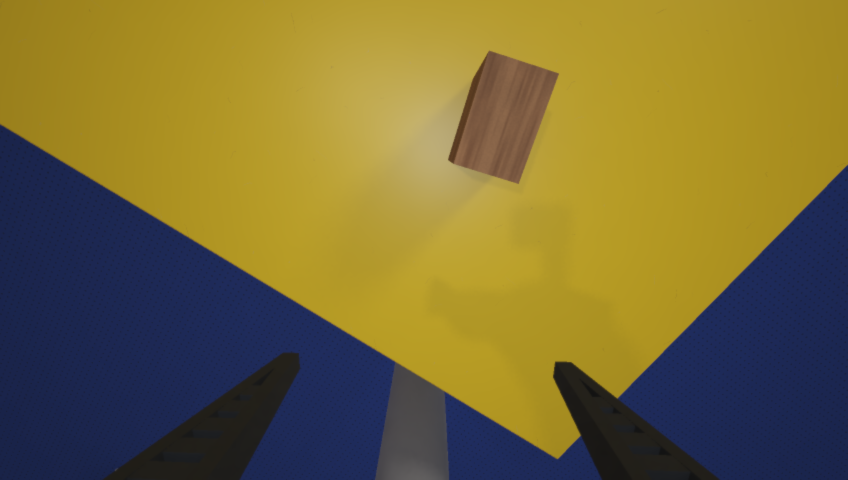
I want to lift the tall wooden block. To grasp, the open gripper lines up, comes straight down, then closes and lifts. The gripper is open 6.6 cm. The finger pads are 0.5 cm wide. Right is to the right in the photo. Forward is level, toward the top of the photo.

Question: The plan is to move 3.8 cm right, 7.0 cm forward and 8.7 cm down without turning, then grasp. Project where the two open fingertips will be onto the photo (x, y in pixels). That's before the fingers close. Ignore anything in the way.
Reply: (440, 111) and (588, 114)

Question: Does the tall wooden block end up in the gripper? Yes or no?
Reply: No
